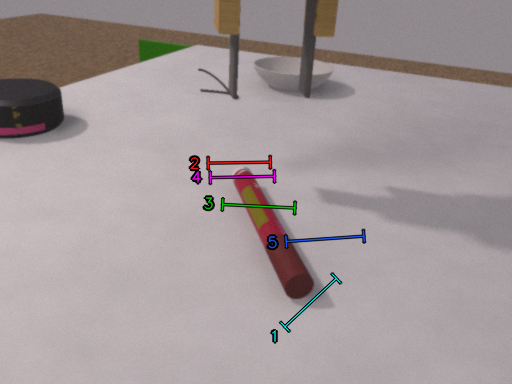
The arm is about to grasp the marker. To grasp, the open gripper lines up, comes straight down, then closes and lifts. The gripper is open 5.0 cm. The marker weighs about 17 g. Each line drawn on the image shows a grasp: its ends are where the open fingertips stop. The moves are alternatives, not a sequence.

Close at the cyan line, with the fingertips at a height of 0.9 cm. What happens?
A finger catches its edge, and pushes it aside.

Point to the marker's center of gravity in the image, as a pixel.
(265, 221)

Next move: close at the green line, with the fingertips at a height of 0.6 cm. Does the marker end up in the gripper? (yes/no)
yes

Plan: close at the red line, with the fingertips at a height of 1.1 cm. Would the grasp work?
No

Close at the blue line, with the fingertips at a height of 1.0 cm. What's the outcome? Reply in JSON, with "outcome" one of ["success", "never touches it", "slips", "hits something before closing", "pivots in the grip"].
{"outcome": "hits something before closing"}
